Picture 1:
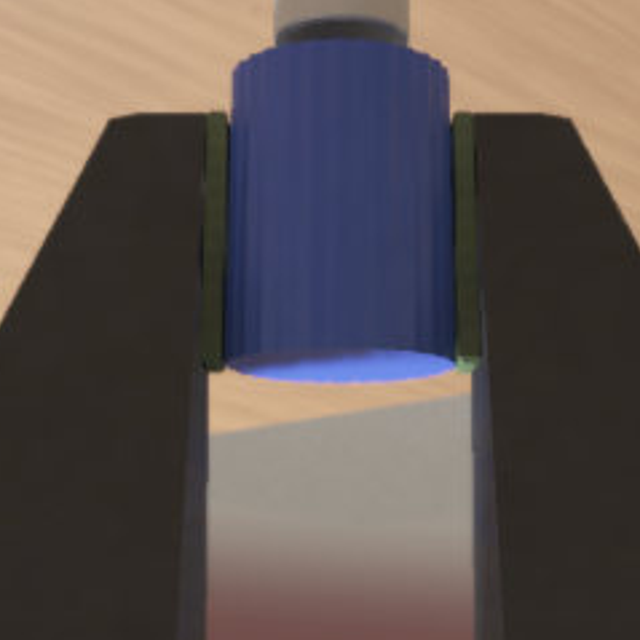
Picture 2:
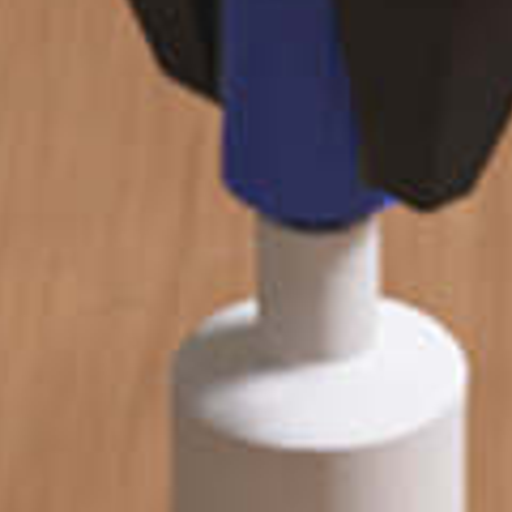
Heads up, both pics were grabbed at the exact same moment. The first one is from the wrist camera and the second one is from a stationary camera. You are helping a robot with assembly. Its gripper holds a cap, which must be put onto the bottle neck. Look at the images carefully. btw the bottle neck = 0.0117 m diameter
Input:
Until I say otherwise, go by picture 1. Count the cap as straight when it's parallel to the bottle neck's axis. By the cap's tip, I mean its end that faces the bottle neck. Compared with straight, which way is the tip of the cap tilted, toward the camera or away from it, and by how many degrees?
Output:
Toward the camera, 2°
